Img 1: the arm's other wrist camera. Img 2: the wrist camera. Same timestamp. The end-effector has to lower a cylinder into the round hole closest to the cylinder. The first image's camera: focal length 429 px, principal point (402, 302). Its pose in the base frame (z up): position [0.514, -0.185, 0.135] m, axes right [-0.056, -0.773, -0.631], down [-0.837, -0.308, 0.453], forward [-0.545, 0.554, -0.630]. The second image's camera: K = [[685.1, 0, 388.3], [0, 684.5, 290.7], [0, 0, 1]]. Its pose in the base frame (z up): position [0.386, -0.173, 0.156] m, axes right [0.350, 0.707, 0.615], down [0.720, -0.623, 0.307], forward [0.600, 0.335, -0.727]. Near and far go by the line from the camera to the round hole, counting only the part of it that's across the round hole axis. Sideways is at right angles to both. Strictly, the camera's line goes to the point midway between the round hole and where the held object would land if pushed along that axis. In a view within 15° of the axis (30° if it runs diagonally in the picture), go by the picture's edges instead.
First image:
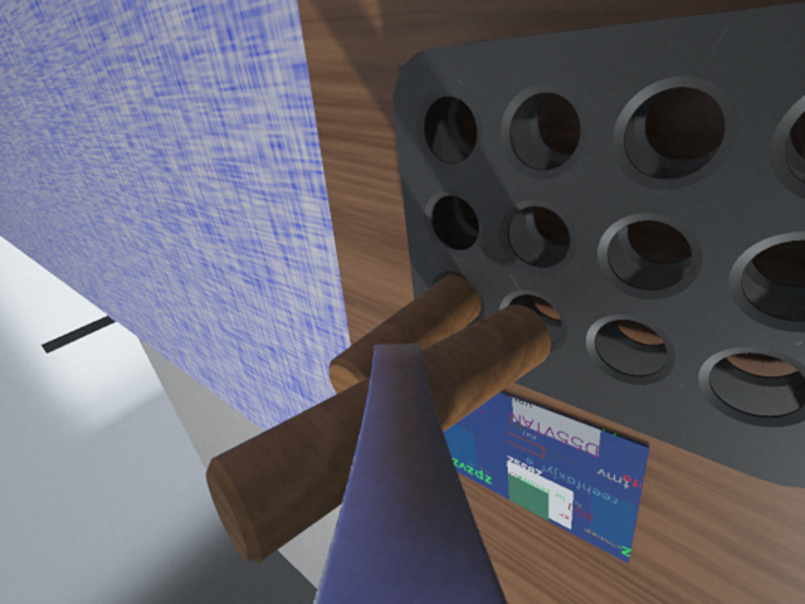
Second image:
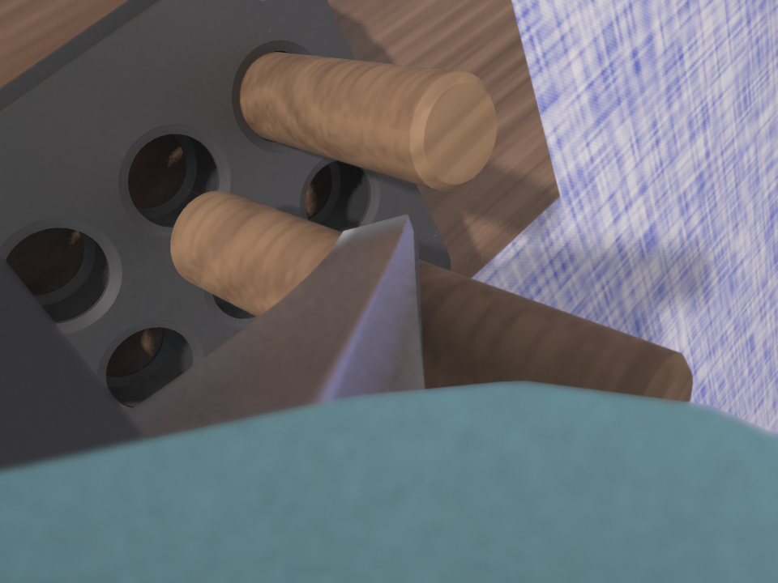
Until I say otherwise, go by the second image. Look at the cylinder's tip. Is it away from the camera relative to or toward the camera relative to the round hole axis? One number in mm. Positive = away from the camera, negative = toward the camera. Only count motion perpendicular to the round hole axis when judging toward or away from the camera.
3.7
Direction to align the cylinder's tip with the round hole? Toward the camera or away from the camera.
toward
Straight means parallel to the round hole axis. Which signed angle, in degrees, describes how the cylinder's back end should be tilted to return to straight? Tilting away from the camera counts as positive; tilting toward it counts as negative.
-10°
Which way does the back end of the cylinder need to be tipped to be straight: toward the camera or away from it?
The back end needs to be tipped toward the camera.
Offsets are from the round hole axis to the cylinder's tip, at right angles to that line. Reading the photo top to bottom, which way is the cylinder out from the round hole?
Toward the bottom
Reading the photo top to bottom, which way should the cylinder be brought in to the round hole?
Toward the top
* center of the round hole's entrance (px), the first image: (531, 322)
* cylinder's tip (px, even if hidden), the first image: (524, 333)
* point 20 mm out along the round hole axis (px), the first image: (499, 357)
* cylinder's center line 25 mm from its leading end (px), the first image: (464, 369)
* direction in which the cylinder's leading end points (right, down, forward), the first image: [0.74, -0.30, 0.61]
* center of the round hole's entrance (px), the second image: (177, 182)
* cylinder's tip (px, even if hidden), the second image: (209, 237)
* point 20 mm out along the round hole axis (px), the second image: (223, 205)
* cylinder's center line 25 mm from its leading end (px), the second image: (303, 277)
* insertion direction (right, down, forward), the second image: [-0.61, -0.31, 0.73]
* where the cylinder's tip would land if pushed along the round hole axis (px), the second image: (178, 218)
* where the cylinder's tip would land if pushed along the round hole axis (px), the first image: (545, 309)
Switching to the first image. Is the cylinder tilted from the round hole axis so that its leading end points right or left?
right
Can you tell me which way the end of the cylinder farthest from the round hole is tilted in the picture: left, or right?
Left
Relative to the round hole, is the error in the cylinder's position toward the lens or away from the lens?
Toward the lens
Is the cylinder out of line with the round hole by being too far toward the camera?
Yes
